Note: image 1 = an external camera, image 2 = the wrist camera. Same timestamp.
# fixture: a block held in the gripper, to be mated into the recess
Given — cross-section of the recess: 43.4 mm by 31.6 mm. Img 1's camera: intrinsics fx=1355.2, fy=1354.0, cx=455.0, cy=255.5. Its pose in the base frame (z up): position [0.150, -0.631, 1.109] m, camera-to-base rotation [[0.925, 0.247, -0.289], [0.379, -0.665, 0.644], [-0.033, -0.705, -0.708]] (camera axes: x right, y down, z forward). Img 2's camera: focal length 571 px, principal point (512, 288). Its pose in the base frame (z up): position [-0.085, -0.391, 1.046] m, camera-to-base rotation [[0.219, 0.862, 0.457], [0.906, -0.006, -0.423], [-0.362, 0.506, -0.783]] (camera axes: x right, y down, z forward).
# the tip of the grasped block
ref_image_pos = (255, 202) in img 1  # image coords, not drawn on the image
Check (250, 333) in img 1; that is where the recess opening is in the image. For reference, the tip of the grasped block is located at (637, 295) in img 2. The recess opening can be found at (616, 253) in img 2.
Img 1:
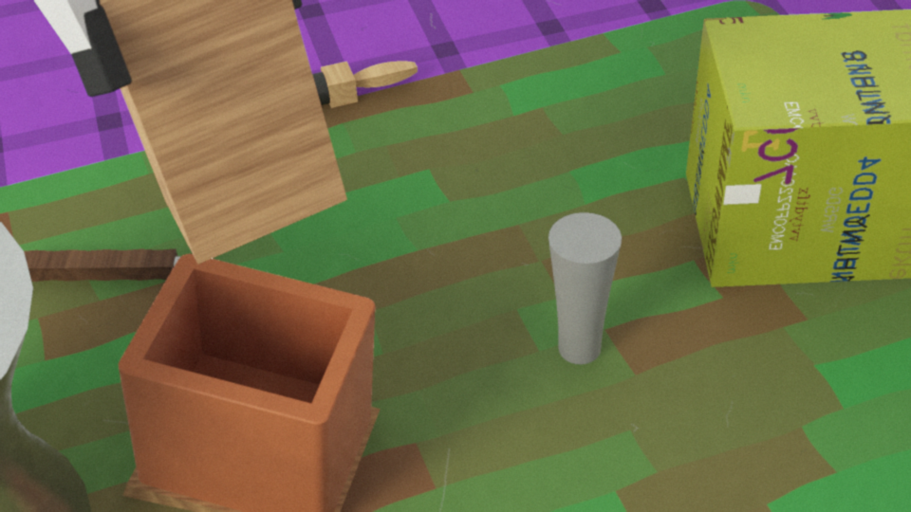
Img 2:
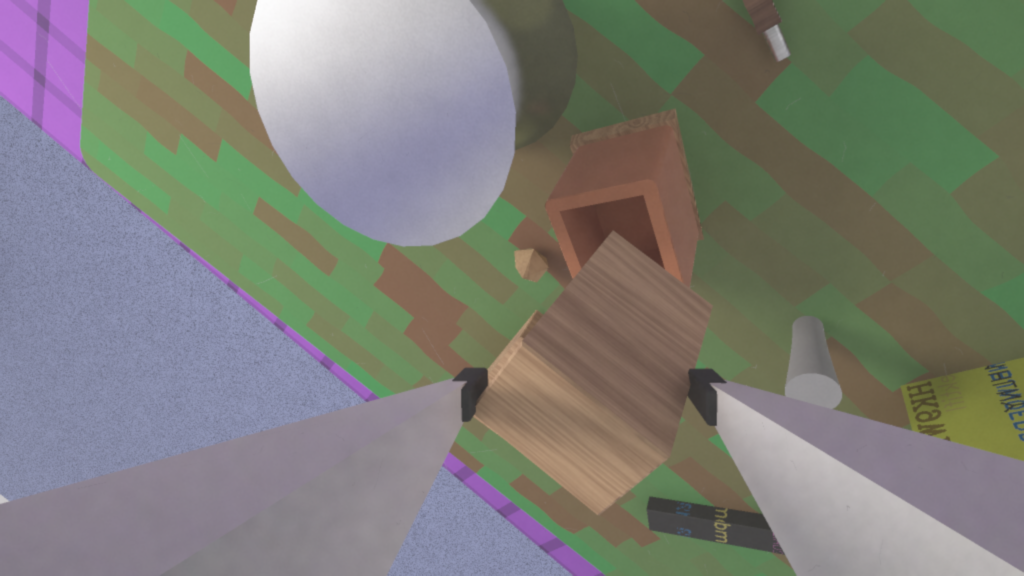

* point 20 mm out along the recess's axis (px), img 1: (246, 279)
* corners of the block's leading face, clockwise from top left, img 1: (169, 203), (306, 146), (344, 201), (200, 263)
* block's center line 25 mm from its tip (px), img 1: (228, 121)
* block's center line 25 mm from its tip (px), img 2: (617, 332)
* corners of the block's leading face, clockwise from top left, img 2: (613, 232), (710, 304), (660, 354), (572, 286)
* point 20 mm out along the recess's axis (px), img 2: (605, 285)
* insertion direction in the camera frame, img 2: [0.32, -0.59, 0.74]
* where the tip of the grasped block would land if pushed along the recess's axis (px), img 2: (652, 241)
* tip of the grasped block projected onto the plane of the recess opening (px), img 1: (260, 291)
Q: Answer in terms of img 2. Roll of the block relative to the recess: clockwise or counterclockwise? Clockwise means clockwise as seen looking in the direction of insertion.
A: counterclockwise
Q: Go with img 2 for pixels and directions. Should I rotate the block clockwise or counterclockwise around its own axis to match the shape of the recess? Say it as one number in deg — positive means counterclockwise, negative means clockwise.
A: -41
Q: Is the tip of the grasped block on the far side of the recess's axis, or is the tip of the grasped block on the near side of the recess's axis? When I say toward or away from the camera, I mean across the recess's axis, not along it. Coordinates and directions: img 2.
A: near side
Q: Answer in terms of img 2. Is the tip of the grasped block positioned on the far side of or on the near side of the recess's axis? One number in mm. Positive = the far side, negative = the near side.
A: -9.2
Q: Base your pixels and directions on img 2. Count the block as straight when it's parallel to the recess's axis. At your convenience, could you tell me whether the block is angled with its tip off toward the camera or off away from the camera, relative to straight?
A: Away
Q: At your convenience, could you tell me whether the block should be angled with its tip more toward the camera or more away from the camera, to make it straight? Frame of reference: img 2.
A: Toward
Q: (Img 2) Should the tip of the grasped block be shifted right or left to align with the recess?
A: left
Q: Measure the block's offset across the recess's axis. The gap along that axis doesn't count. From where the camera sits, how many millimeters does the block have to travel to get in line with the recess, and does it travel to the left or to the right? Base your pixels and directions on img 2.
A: 11.0 mm, to the left
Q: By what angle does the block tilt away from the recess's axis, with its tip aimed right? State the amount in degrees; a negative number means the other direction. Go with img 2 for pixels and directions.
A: 7
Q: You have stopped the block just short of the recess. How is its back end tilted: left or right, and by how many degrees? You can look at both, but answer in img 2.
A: Left, 7°
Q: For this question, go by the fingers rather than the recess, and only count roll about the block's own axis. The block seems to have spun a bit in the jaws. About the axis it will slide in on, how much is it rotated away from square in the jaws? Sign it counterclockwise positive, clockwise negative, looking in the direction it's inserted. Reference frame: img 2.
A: -35°
